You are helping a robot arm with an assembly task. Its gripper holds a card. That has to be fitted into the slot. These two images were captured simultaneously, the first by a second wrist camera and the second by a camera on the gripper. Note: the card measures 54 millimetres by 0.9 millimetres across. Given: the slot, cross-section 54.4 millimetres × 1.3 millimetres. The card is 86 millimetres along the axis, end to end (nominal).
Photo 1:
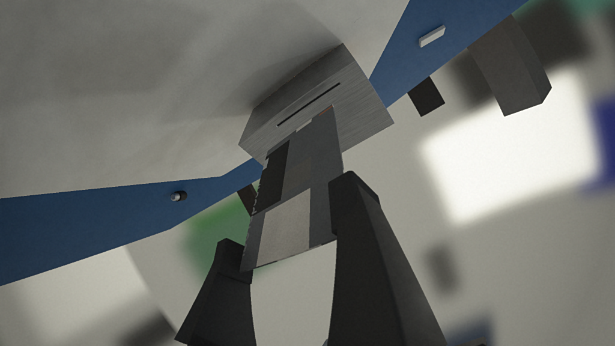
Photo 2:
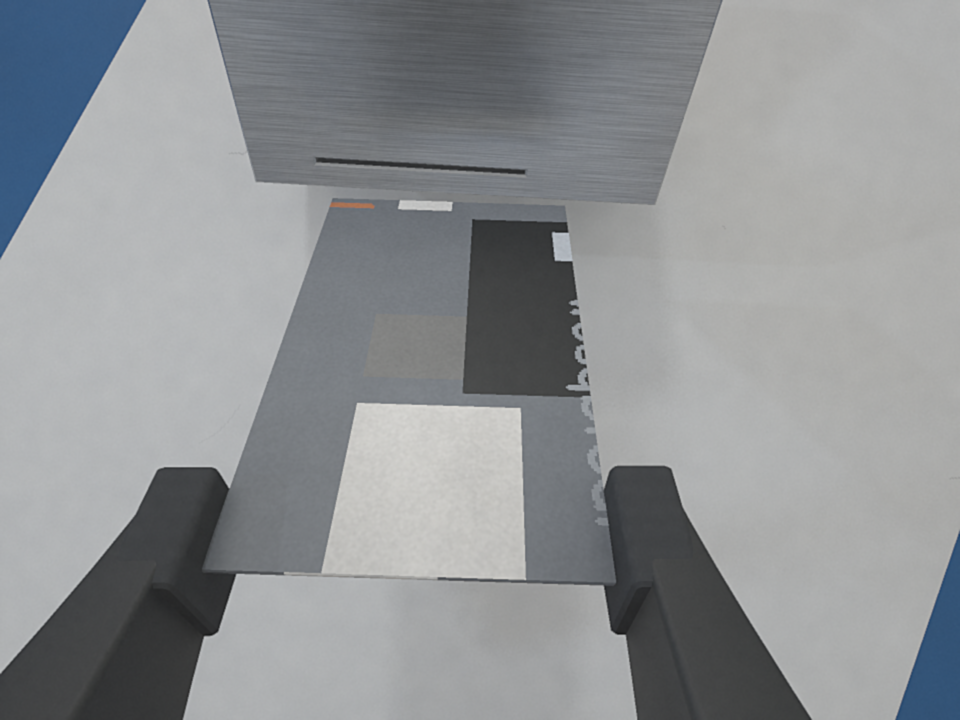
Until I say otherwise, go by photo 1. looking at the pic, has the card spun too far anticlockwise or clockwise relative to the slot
anticlockwise
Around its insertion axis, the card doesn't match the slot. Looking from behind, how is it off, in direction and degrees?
Counter-clockwise by 2°
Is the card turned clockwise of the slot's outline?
No.
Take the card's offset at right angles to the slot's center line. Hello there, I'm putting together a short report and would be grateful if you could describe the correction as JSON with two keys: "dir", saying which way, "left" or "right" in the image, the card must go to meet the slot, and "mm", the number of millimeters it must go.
{"dir": "right", "mm": 5}
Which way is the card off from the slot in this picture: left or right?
left
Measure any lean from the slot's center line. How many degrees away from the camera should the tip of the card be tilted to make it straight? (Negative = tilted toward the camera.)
-2°
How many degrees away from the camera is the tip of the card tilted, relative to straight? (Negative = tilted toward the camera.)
2°
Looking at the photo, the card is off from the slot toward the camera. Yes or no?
No
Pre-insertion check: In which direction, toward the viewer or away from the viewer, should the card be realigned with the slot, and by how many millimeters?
Toward the viewer, 7 mm
